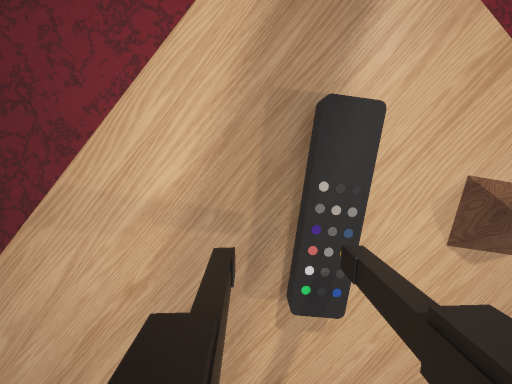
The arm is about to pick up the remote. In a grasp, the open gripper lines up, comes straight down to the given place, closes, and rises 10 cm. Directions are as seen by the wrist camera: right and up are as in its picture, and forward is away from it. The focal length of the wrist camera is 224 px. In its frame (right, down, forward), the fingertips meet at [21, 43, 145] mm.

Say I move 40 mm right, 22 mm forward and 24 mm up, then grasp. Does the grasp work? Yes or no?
Yes

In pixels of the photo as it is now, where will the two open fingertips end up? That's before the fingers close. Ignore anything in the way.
[292, 217] and [382, 216]

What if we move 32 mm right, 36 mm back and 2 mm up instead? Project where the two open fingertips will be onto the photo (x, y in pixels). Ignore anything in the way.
[294, 277] and [433, 274]

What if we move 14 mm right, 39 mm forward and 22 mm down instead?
[256, 271] and [339, 270]

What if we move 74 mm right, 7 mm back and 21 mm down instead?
[354, 295] and [462, 293]

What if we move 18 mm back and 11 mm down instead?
[232, 287] and [352, 285]

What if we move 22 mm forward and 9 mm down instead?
[238, 262] and [329, 260]

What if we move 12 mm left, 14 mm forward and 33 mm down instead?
[220, 299] and [316, 297]
